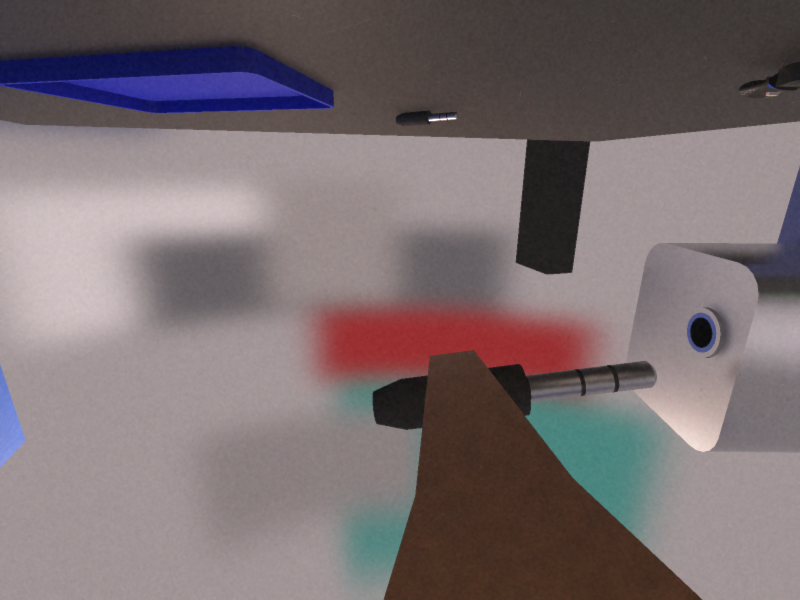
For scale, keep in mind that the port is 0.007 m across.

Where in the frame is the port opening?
[701, 332]

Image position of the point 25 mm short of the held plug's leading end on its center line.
[544, 386]

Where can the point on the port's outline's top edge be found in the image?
[699, 317]

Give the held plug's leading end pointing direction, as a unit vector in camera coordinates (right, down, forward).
[0.99, -0.13, -0.06]

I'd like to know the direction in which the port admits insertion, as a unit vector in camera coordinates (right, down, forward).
[1.00, 0.01, -0.01]

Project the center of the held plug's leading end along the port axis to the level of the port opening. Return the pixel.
[690, 374]

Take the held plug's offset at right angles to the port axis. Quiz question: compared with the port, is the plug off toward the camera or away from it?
Away from it

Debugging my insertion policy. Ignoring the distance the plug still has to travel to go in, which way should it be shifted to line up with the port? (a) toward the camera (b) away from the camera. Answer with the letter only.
a

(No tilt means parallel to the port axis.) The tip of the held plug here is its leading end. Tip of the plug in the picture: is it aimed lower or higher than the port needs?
higher

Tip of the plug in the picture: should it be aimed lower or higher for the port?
lower

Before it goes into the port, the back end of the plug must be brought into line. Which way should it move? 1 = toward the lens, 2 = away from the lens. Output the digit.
1

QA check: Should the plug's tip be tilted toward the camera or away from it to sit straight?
The tip should be tilted 3° away from the camera.
